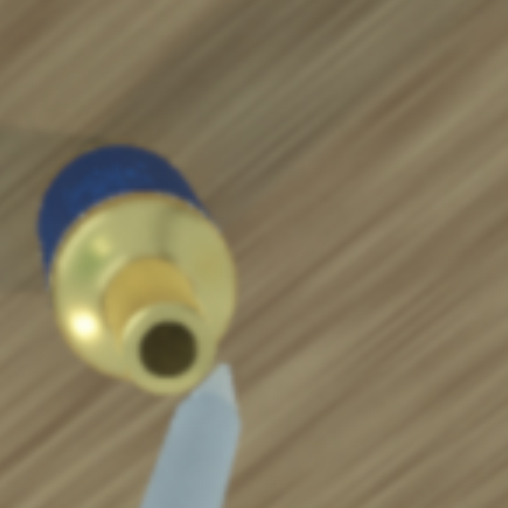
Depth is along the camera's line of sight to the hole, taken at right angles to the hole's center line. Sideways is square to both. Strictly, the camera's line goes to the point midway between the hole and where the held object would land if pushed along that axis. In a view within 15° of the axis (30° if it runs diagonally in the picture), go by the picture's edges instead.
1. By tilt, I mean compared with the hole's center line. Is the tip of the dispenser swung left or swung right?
It's swung right.

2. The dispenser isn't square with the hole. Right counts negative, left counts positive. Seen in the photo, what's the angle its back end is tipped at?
11°

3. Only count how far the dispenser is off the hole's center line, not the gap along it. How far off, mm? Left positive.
-4.9 mm

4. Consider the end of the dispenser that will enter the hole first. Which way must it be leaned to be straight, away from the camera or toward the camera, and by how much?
Toward the camera, 6°

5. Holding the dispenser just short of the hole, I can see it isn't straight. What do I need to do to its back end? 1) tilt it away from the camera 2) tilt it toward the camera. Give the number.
1

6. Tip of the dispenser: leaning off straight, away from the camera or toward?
Away

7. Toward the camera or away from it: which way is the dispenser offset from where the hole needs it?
Away

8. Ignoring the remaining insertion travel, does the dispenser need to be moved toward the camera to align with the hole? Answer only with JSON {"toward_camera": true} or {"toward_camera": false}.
{"toward_camera": true}

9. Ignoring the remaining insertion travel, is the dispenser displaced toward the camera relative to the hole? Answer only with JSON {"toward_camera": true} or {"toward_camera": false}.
{"toward_camera": false}
